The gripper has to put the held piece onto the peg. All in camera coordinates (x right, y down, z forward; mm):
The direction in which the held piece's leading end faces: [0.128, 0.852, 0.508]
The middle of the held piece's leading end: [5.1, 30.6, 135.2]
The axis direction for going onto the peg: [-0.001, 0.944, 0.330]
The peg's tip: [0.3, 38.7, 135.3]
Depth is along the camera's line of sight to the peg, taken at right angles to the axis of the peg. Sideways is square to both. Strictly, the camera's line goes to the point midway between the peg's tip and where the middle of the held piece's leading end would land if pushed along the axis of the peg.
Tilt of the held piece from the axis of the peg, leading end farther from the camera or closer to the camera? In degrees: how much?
farther, 12°
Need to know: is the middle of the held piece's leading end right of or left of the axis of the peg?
right
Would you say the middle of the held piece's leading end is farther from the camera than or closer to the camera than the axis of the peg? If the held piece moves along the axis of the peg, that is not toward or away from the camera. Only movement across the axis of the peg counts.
farther
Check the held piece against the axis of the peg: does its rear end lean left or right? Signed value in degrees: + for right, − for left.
-7
